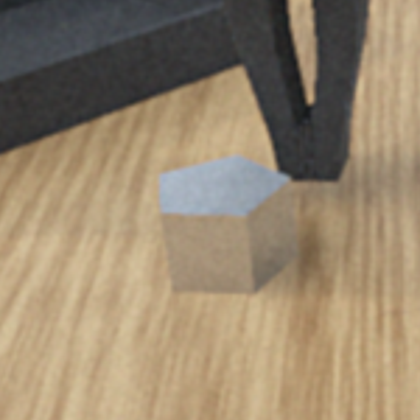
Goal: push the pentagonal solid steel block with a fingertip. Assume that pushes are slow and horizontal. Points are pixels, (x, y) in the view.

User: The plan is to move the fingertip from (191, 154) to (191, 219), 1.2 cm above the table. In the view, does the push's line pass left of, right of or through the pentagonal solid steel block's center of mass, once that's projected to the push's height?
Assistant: Left of it

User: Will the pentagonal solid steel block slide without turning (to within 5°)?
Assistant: No.
